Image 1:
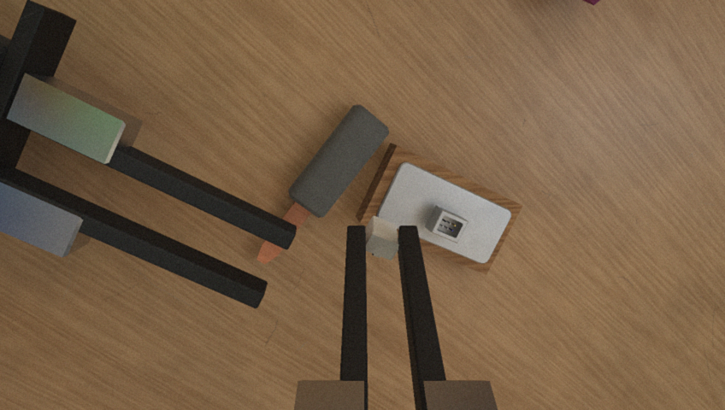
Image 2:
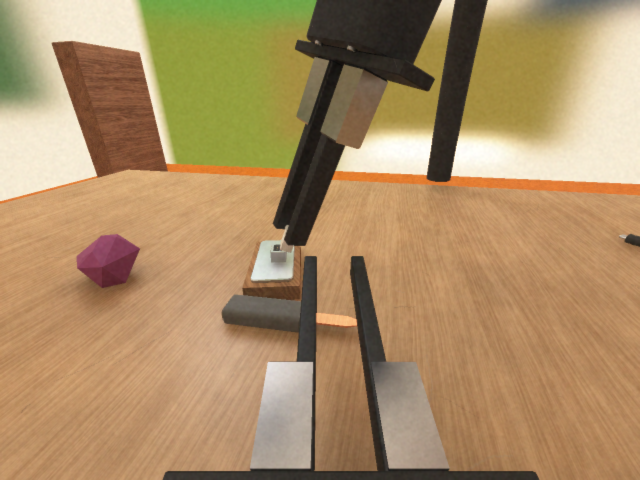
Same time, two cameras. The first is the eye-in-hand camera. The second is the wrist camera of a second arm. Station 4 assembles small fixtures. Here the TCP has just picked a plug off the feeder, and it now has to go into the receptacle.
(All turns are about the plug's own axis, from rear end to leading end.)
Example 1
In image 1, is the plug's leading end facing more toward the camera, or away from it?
away
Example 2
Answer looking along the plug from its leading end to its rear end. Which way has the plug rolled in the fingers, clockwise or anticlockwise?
anticlockwise
